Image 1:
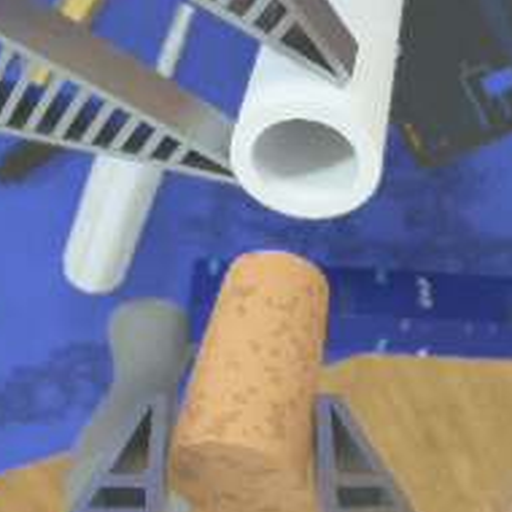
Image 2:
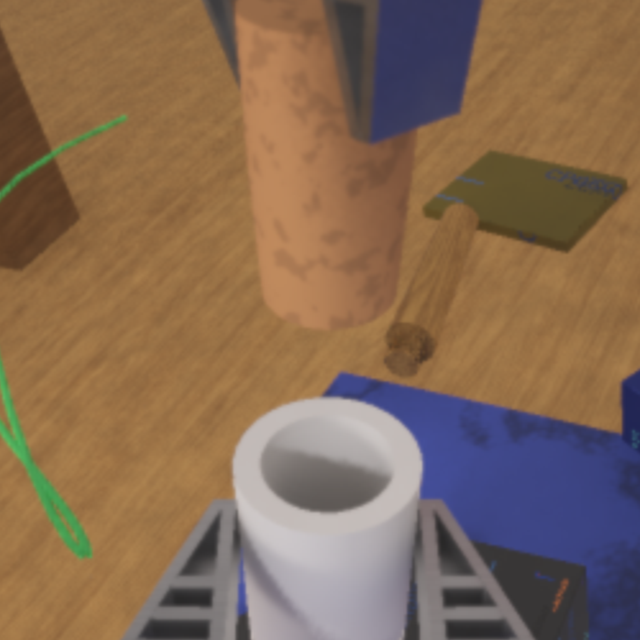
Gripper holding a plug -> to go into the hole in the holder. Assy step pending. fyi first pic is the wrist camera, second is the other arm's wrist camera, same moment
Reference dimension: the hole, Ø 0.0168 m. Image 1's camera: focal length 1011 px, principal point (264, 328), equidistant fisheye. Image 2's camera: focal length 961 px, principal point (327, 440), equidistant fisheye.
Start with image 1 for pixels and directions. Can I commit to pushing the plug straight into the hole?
Yes. It's lined up and straight, so guide it straight in.
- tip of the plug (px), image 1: (277, 287)
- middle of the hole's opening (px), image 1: (304, 161)
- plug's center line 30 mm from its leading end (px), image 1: (235, 473)
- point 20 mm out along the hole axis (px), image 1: (284, 253)
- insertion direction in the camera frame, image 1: [0.17, -0.75, 0.64]
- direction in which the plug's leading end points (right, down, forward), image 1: [0.17, -0.76, 0.63]
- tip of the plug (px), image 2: (329, 288)
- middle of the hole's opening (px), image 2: (327, 461)
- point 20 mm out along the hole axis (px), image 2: (327, 335)
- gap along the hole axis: 26.3 mm
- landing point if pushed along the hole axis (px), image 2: (329, 461)
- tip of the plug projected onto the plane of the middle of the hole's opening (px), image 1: (304, 163)
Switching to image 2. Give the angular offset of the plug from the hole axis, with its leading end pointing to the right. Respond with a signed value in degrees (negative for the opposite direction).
0
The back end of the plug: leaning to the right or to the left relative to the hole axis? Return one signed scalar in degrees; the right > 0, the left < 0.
0
